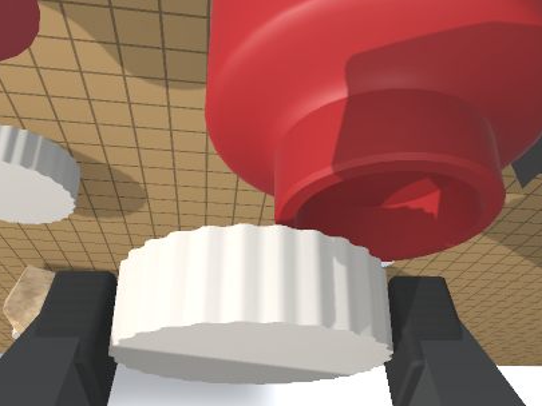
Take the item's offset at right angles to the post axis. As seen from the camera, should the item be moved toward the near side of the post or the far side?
near
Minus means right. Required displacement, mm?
-21.8 mm
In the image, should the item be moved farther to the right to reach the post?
Yes
